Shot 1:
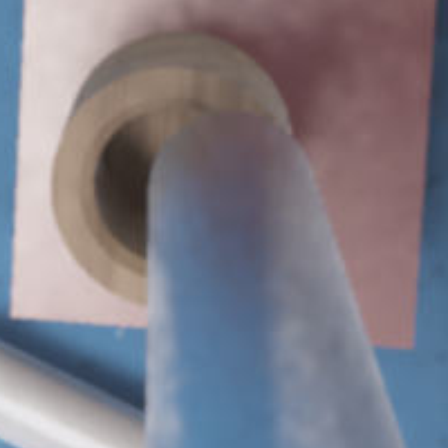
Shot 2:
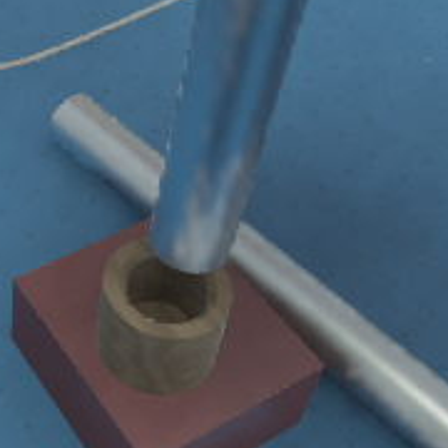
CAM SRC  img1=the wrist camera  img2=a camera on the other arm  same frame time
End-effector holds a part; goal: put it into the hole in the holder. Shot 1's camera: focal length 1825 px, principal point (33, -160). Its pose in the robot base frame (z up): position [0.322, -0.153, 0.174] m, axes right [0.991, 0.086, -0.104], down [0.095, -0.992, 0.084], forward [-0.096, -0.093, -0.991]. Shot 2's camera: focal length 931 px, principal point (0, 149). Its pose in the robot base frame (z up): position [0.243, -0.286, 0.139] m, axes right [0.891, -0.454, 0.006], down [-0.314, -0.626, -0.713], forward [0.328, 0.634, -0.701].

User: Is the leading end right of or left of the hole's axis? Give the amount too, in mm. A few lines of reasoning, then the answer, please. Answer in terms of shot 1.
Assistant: Leading end at (231, 192), hole at (173, 190)
Gap along the axis ≈ 7.3 mm
Pushed straight in, it lands at (231, 171)
Its miss has a component of 57.3 px right
Scale that way ≈ 10.14 px/mm
Offset = 57.3 / 10.14 = 5.7 mm
=> 5.7 mm right
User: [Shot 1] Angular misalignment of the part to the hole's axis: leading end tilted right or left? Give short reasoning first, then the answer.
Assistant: Leading end at (231, 192)
50 mm back along its center line: (262, 389)
If it were straight, that would be at (235, 394)
The difference has a component of 27.2 px right
At about 14.89 px/mm, that's 27.2 / 14.89 = 1.8 mm
Its rear end leans asin(1.8 / 50) = 2° that way, so its leading end points left
=> left
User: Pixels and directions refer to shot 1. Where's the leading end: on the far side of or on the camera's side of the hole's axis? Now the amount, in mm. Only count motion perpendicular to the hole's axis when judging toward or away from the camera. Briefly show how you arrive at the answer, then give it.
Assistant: Shot 1: leading end at (231, 192), hole at (173, 190)
Shot 2: leading end at (189, 241), hole at (167, 284)
Let g be the gap along the axis, d the offset away from shot 1's camera, and s the offset to the right in shot 1
s ≈ 5.6 mm
In shot 1 it looks -0.5 mm out along the axis: 0.27 g + 0.96 d - 0.05 s = -0.5
In shot 2 it looks 9.0 mm out along the axis: 0.62 g - 0.53 d + 0.57 s = 9.0
Solving: g = 7.4 mm, d = -2.3 mm
=> 2.3 mm to the camera's side
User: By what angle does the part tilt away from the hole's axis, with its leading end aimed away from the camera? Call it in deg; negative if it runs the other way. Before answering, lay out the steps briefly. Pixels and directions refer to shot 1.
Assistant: If it were straight, the part would be seen about 16° from end-on
It's seen about 15° from end-on
Its rear end leans 16 - 15 = 1° towards the camera, so its leading end points away from the camera
=> 1
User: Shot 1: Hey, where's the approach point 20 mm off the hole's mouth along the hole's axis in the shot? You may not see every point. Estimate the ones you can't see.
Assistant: (167, 252)
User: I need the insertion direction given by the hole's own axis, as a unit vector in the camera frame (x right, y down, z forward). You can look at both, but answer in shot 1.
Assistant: [0.10, -0.08, 0.99]
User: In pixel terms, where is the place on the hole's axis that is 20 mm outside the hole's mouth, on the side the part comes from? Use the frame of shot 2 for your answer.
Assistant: (183, 215)
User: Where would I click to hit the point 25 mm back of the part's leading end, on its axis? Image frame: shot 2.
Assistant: (214, 144)
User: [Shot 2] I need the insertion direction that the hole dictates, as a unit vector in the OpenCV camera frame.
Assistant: [-0.01, 0.71, 0.70]
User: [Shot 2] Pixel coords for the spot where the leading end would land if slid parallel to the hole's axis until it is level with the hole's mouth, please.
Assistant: (184, 265)
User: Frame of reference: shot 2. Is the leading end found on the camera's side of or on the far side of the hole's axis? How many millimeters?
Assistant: 5.7 mm to the far side
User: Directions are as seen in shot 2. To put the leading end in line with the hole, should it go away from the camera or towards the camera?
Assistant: towards
